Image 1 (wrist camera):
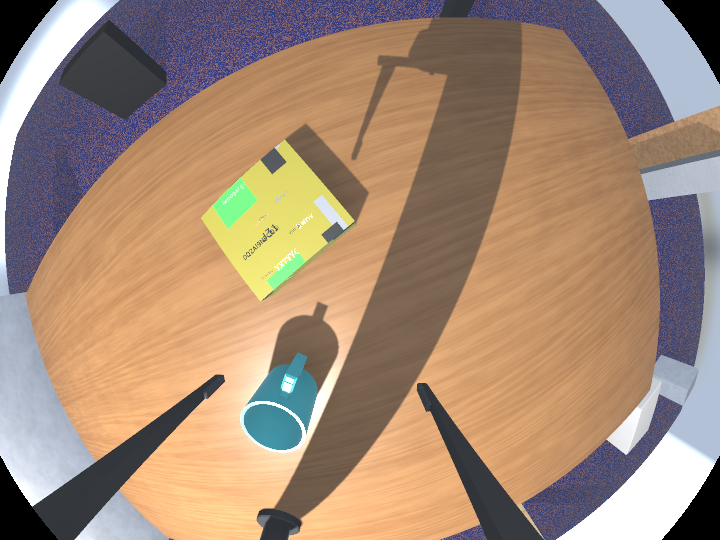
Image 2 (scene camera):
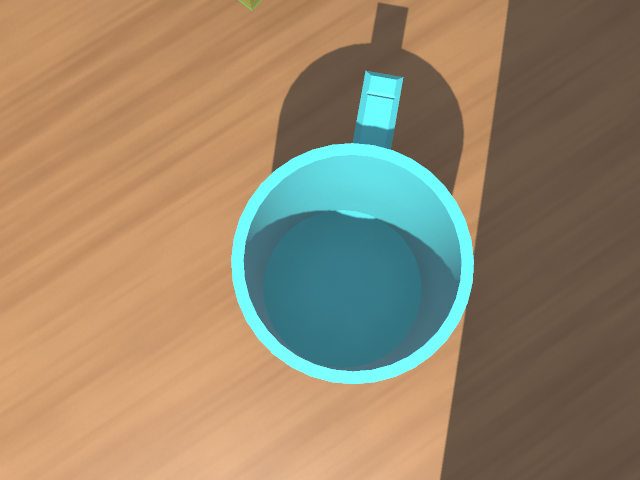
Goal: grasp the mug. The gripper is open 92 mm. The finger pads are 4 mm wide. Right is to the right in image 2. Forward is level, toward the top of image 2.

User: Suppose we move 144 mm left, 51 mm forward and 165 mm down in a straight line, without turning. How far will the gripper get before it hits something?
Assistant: About 188 mm
